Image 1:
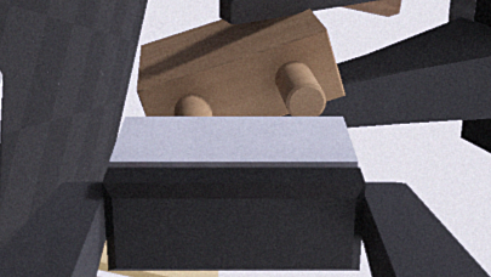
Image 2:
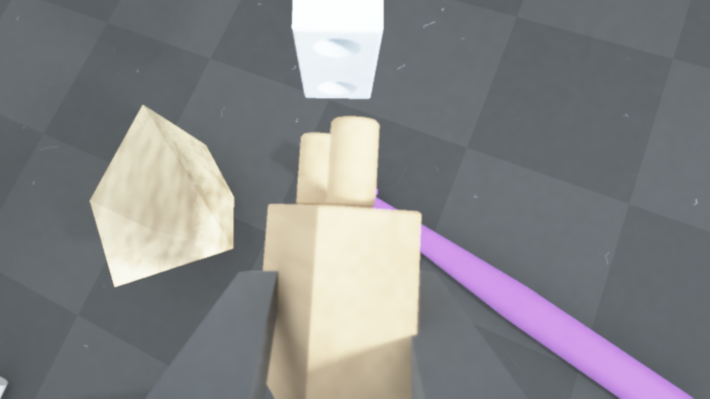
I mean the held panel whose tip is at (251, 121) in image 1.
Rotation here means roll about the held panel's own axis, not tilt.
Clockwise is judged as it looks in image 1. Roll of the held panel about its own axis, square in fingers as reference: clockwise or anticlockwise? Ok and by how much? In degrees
Anticlockwise, 17°
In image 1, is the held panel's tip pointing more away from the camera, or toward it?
Toward
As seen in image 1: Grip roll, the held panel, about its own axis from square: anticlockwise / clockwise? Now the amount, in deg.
Anticlockwise, 17°
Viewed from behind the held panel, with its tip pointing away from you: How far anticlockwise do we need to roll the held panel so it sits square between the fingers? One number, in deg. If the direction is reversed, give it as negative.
+17
